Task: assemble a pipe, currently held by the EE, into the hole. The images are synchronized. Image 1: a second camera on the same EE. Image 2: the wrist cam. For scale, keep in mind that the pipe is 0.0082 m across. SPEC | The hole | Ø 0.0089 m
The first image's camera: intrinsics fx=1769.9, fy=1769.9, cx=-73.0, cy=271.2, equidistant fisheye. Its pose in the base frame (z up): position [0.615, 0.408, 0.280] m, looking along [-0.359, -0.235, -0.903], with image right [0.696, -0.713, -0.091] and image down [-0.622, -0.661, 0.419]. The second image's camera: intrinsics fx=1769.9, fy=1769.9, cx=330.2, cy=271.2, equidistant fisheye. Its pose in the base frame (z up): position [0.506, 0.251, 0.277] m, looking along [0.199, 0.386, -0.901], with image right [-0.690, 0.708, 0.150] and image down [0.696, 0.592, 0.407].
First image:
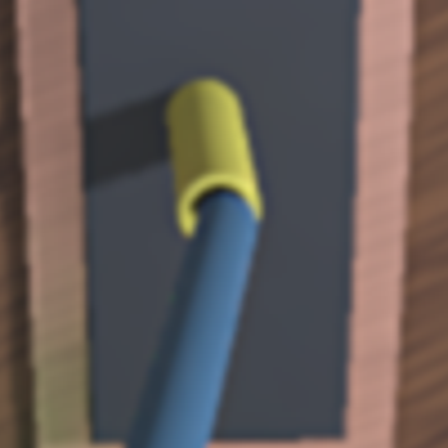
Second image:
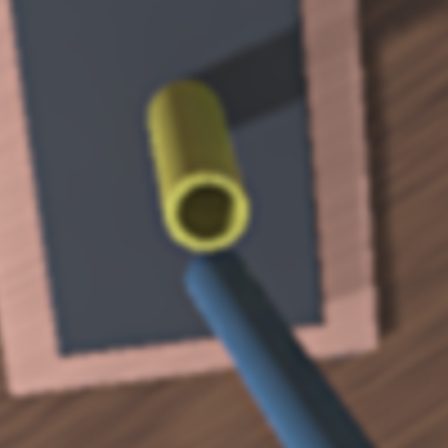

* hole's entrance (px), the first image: (218, 213)
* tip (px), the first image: (226, 222)
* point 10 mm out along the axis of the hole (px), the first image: (223, 242)
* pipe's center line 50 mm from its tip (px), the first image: (177, 404)
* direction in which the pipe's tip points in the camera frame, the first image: [0.25, -0.41, 0.87]
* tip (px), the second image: (216, 276)
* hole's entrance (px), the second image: (207, 212)
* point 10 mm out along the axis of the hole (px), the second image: (214, 240)
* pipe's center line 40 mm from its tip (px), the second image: (308, 414)
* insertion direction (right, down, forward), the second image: [-0.15, -0.41, 0.90]
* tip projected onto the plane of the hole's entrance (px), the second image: (208, 239)
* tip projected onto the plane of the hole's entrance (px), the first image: (220, 186)
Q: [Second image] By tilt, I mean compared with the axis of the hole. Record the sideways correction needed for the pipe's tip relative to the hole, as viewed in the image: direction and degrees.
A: Right, 9°
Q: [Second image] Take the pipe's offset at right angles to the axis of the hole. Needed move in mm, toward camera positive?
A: 4.0 mm
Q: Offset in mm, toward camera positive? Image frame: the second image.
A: -4.0 mm
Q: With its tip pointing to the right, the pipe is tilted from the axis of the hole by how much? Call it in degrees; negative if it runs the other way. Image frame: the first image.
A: 9
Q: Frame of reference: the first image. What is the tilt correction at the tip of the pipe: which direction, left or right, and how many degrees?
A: Left, 9°
